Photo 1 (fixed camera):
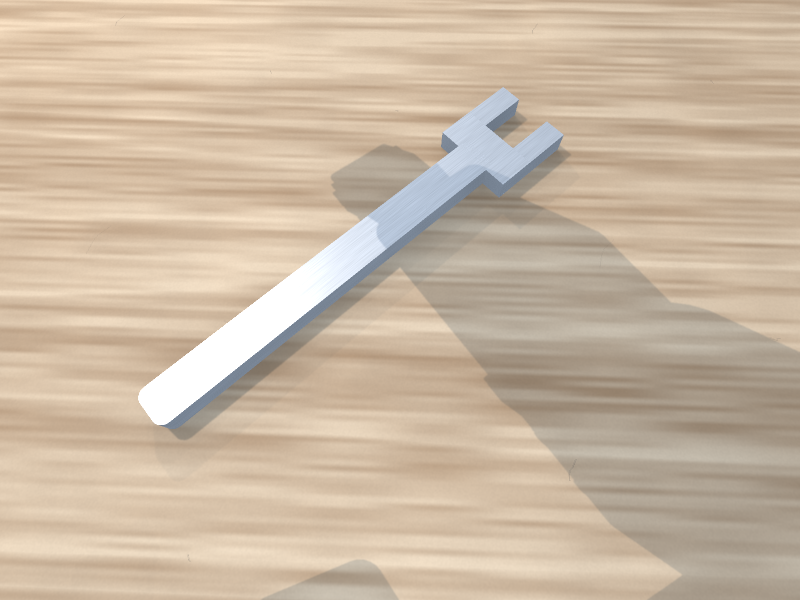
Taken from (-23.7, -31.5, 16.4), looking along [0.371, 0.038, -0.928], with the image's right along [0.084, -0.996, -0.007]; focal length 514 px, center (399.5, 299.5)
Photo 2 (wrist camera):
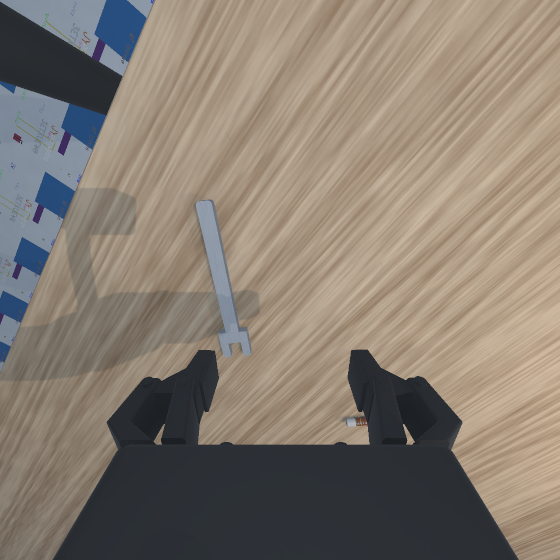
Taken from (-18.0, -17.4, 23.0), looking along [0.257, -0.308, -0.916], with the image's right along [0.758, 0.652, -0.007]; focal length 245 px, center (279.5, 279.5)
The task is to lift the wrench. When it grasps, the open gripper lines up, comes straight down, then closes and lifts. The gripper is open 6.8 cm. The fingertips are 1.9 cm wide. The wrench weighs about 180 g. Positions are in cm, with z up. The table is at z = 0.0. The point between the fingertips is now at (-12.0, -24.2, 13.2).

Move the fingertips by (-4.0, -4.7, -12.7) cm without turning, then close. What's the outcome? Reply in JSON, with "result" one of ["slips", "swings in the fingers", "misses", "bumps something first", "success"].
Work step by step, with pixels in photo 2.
Open fingertips: (187, 281) and (255, 280)
Their height above the table: 0.5 cm
Way in: clear.
The fingers overlap it by 0.4 cm from their tips.
Width at the pads: 1.5 cm
Once gripped, the pads press on it head-on.
Weight: about 180 g
Center of mass: (224, 294), 1.5 cm horizontally from the middle of where it's gripped
The pads can hold that.
Answer: {"result": "success"}
